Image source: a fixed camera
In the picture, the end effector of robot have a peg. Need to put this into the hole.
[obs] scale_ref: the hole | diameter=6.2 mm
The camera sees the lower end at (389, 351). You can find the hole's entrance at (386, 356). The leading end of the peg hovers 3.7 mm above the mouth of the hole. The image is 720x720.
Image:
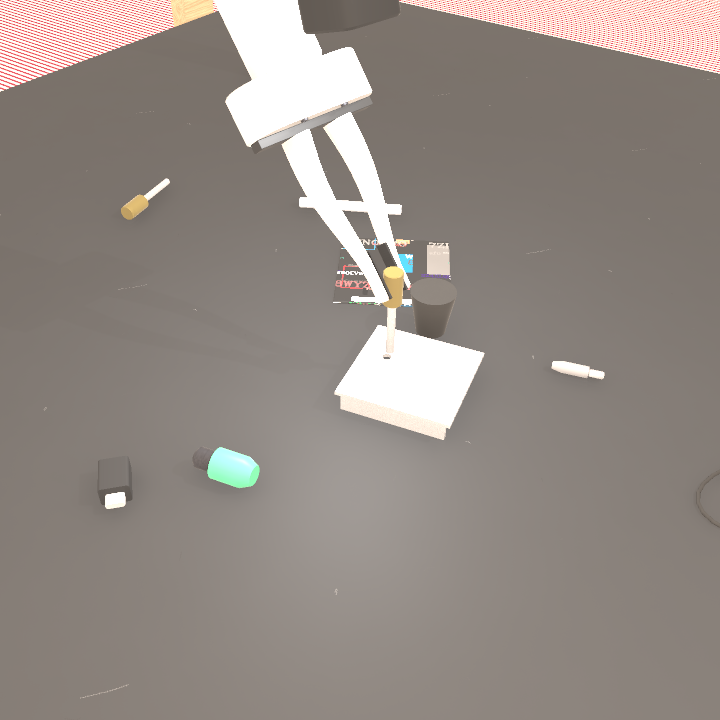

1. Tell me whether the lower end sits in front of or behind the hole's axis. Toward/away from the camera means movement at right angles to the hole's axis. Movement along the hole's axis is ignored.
Behind
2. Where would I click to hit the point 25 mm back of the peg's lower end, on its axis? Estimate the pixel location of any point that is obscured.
(391, 323)
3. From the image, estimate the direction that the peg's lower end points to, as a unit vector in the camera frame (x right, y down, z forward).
[-0.01, 0.76, 0.65]
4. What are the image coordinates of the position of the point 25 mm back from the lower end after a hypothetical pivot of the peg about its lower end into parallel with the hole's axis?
(391, 323)
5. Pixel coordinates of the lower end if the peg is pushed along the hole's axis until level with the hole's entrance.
(389, 355)
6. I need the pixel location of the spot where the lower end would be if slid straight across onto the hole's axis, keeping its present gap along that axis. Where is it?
(386, 352)
